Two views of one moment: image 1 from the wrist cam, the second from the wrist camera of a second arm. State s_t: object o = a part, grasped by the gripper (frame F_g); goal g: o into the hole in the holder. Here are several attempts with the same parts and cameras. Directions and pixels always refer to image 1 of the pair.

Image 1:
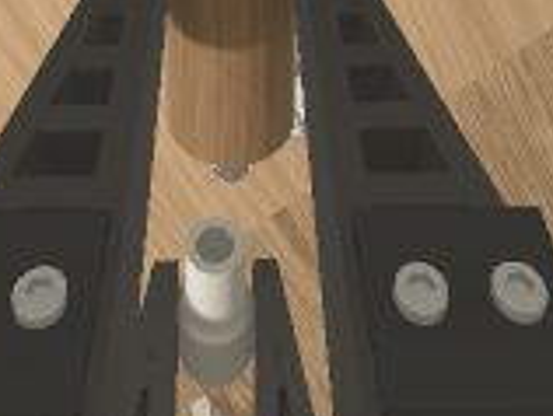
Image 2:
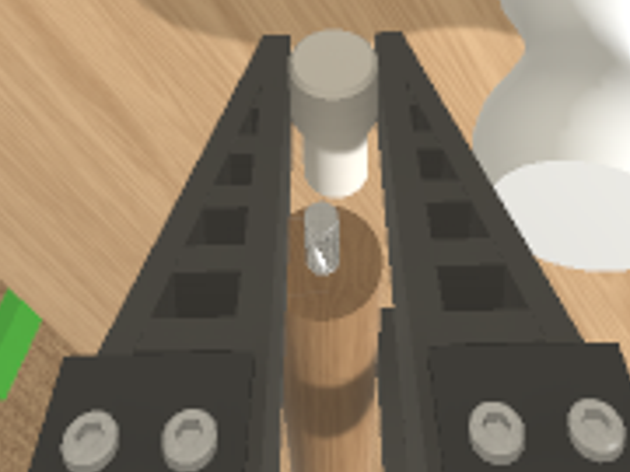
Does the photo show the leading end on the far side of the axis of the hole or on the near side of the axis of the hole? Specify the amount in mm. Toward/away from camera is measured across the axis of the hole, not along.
1.7 mm to the far side
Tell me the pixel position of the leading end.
[231, 168]
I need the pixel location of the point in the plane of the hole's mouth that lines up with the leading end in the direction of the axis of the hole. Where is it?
[231, 234]

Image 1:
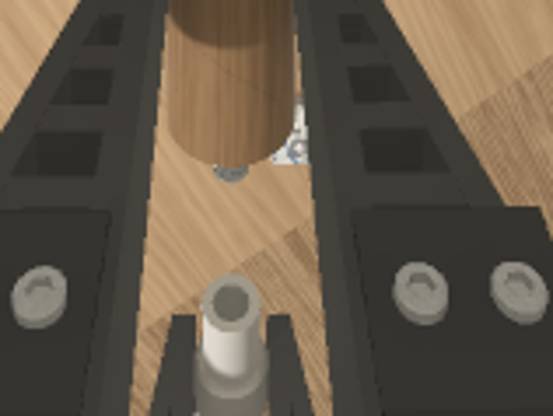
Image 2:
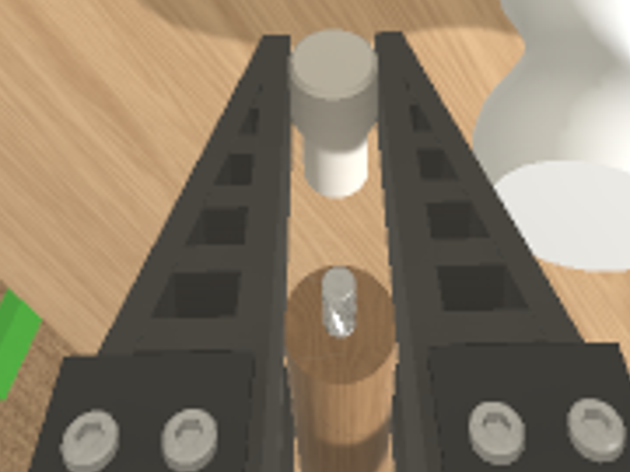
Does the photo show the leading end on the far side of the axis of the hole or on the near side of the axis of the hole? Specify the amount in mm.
0.0 mm
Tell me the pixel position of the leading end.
[231, 168]
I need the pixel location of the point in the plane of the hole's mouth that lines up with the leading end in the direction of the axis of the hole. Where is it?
[231, 302]

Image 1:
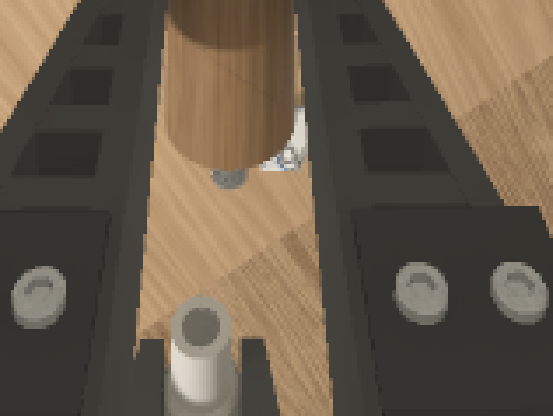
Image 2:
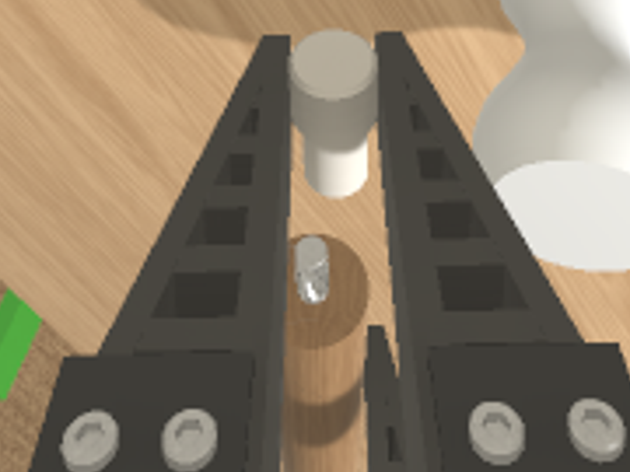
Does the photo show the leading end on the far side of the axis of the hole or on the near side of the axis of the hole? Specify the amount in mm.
4.2 mm to the far side
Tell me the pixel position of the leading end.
[229, 175]
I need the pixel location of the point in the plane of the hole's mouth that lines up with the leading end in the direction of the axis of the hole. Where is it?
[229, 300]

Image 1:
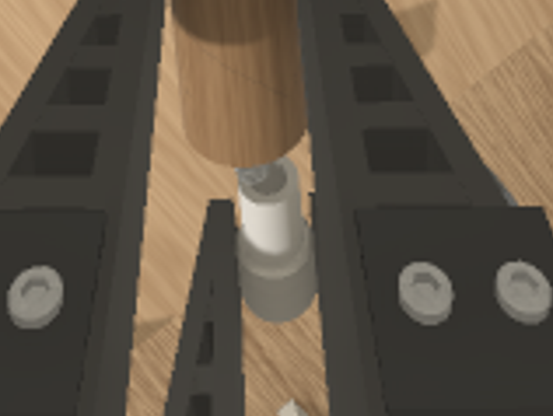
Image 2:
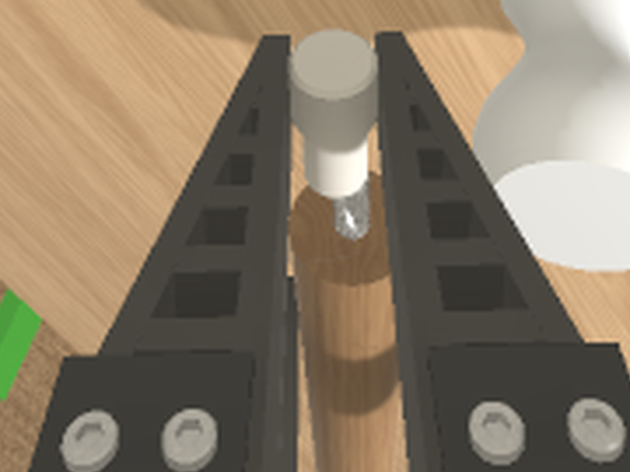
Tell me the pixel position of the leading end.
[252, 169]
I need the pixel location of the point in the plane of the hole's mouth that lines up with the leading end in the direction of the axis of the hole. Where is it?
[253, 178]

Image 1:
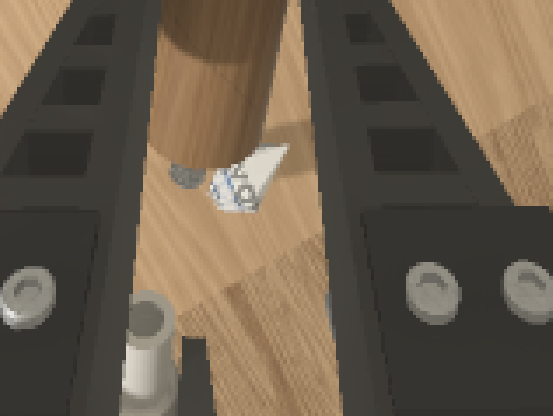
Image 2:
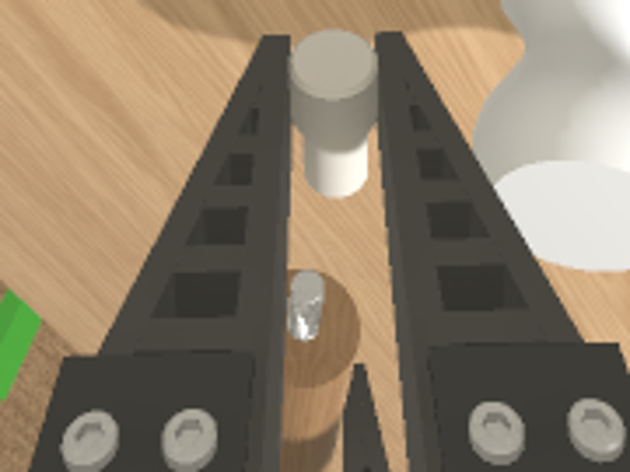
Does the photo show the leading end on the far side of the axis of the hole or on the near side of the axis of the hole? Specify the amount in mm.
0.4 mm to the near side
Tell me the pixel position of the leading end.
[187, 174]
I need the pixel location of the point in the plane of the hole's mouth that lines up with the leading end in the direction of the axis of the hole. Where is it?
[177, 322]
